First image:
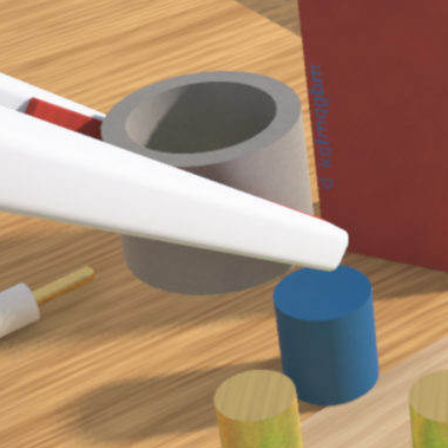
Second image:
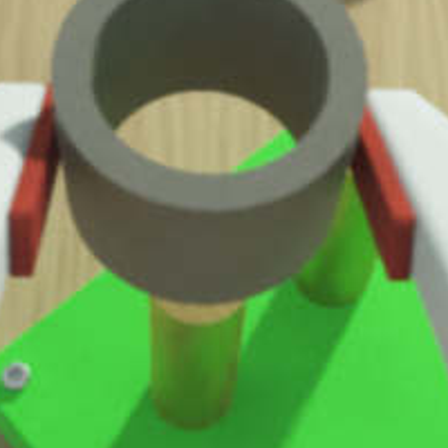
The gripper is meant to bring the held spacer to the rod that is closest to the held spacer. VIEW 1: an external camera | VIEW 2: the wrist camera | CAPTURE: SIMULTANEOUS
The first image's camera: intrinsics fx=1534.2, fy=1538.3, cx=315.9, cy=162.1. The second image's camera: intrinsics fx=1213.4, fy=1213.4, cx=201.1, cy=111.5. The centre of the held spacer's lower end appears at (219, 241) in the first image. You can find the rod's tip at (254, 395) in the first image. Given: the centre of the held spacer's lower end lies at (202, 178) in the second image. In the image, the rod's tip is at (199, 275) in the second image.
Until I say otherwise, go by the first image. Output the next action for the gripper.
It's lined up and straight, so guide it straight on.
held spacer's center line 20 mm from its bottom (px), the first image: (202, 123)
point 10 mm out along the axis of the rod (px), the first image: (247, 344)
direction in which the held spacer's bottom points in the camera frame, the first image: [0.09, 0.87, 0.49]
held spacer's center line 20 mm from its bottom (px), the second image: (209, 75)
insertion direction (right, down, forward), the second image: [-0.03, 0.52, 0.85]
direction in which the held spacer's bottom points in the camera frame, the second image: [-0.03, 0.52, 0.85]
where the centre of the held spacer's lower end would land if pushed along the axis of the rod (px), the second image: (196, 291)
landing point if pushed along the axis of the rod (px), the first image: (242, 400)
